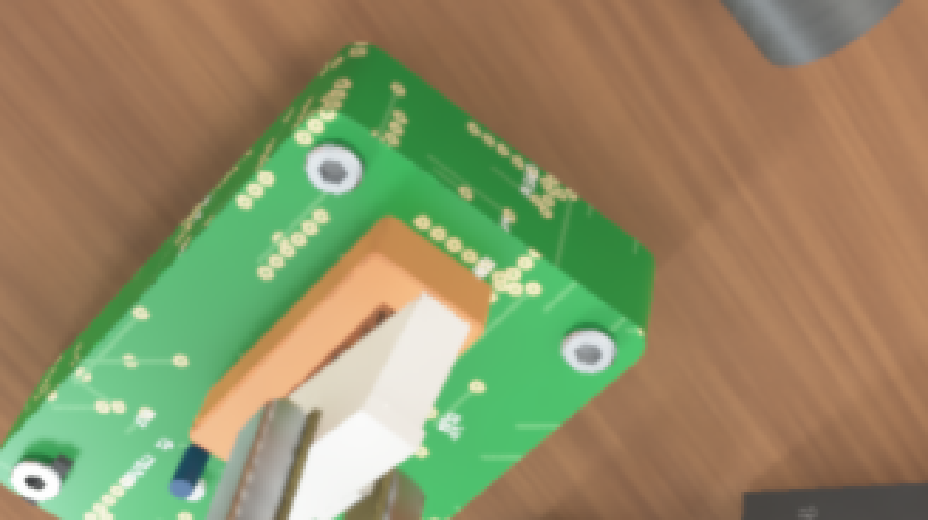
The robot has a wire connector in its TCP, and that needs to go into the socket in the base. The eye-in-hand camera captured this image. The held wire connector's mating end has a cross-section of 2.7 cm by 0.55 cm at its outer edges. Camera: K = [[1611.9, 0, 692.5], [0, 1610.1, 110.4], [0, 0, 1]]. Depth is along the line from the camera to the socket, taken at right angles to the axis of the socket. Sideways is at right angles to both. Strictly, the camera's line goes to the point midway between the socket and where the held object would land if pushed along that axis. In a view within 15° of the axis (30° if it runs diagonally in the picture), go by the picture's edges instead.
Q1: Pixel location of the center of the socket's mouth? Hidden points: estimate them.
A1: [331, 386]
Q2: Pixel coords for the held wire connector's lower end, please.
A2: [373, 362]
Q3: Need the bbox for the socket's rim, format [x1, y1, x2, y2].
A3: [241, 301, 426, 465]
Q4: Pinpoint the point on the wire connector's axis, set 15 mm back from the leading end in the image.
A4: [308, 486]
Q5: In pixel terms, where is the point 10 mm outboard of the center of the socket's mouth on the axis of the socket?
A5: [307, 450]
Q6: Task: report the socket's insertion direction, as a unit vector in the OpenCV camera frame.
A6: [0.06, -0.52, 0.85]
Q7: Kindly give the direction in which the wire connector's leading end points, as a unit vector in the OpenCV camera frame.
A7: [0.25, -0.63, 0.74]
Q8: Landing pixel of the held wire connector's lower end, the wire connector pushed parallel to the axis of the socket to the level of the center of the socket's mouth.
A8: [403, 275]
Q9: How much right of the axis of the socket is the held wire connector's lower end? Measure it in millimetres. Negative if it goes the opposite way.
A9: 3.3
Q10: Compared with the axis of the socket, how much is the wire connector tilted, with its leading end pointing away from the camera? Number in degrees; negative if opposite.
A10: -12
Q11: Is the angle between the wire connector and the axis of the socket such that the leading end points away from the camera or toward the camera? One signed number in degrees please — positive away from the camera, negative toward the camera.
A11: -12
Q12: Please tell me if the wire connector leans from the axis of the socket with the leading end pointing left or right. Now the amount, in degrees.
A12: Right, 7°
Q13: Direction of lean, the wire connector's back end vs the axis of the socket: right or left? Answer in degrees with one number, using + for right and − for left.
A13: -7
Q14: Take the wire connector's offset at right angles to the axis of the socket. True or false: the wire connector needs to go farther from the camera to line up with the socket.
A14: True
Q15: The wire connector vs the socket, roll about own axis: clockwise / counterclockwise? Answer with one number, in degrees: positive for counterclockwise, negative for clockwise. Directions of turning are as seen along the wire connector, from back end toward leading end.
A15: 0
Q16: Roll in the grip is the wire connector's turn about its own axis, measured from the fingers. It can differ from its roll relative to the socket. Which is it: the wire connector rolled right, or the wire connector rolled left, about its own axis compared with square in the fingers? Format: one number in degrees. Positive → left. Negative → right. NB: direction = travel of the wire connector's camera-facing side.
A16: 1
